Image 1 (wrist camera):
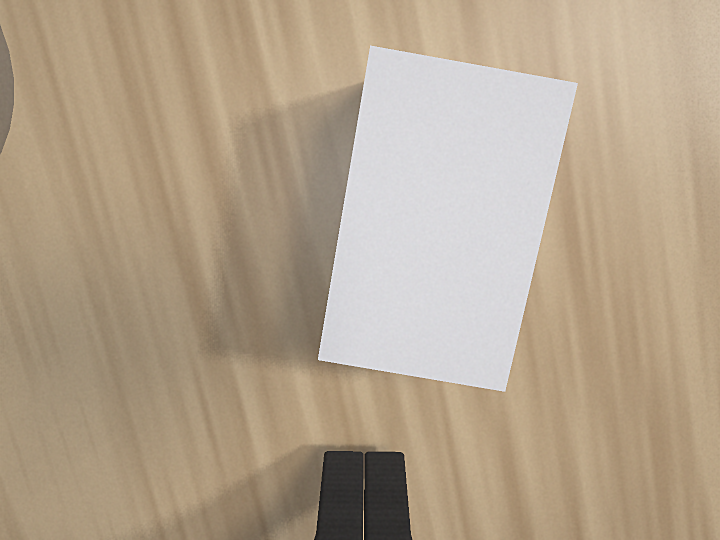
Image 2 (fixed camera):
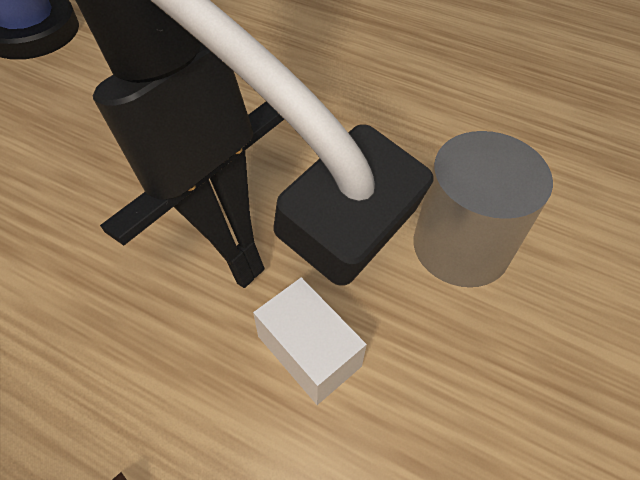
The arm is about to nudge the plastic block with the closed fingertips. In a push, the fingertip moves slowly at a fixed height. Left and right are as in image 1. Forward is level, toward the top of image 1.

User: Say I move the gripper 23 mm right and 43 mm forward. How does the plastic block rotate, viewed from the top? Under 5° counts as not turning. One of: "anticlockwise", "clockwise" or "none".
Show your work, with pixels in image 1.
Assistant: The push goes from [364, 462] to [459, 298].
In image 1, it goes mostly up.
The center of mass is at [430, 220]. Projected to the push's height, it's at [424, 216].
The push's line passes right of the center of mass.
Pushing up, right of the center of mass, turns it counterclockwise.
Answer: anticlockwise

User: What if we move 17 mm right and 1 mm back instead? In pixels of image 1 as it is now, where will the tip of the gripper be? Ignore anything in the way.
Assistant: [429, 465]
